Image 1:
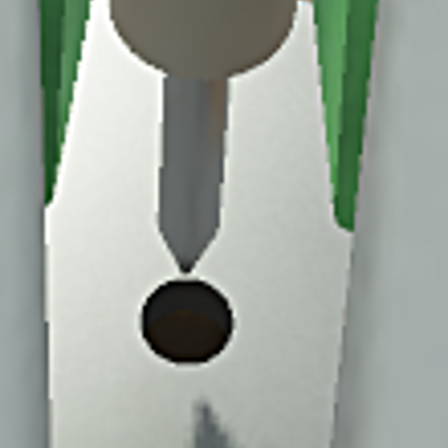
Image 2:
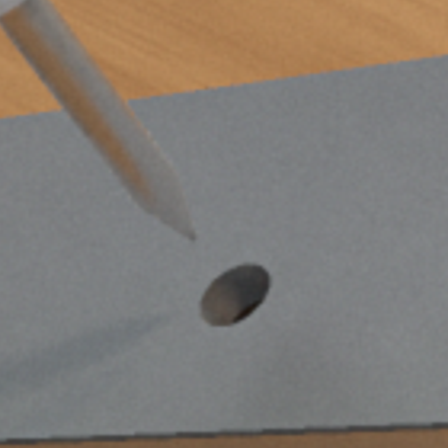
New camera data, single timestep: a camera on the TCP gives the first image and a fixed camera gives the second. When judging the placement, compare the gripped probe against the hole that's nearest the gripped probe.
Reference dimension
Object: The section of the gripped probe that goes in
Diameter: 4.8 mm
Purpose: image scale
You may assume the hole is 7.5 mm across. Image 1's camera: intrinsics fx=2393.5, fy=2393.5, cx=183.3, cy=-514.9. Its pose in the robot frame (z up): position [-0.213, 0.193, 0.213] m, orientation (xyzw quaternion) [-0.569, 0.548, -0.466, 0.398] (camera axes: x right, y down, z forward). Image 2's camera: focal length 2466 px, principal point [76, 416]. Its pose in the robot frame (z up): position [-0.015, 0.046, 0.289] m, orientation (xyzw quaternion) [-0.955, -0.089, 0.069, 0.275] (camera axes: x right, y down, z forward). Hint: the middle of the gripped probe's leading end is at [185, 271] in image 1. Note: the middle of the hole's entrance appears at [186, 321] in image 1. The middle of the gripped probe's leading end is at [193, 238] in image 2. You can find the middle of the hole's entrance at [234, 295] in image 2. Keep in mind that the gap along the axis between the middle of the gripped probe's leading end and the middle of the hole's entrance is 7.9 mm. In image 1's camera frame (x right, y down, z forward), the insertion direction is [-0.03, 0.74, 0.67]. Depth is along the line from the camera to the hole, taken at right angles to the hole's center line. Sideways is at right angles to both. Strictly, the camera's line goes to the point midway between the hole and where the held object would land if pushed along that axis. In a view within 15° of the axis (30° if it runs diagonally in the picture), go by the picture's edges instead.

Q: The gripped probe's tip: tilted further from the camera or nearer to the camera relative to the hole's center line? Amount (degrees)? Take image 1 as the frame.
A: 0 deg
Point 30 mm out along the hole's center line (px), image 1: [201, 110]
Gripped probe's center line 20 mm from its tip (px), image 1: [194, 126]
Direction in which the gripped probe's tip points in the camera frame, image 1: [-0.03, 0.74, 0.67]
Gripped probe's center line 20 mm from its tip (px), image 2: [83, 90]
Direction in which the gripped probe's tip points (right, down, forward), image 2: [0.51, 0.59, 0.63]
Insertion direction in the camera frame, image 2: [0.51, 0.59, 0.62]
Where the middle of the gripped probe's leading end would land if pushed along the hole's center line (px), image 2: [234, 292]
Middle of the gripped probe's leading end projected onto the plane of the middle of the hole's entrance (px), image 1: [182, 321]

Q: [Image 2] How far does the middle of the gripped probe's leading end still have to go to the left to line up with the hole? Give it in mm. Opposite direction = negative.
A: 0.2
